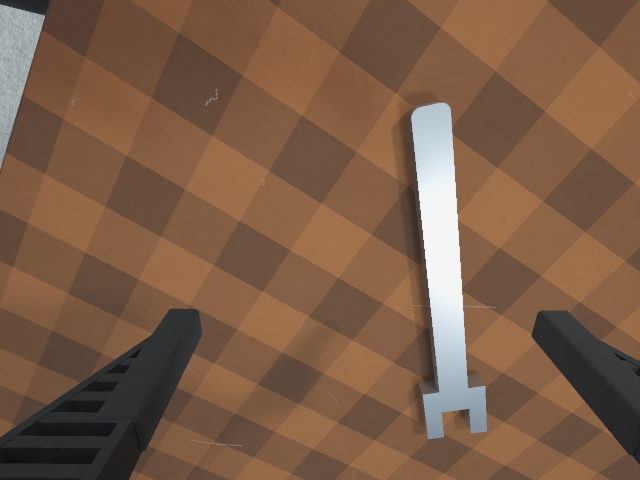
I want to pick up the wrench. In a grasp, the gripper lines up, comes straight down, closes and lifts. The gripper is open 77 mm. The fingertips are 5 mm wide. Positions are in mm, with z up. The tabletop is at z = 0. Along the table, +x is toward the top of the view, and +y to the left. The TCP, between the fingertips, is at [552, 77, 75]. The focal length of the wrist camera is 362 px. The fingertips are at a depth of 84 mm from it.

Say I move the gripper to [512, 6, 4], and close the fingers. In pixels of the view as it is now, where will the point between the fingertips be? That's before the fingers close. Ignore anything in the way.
[502, 301]

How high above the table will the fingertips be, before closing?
4 mm

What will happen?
It's held firmly, and lifts cleanly.
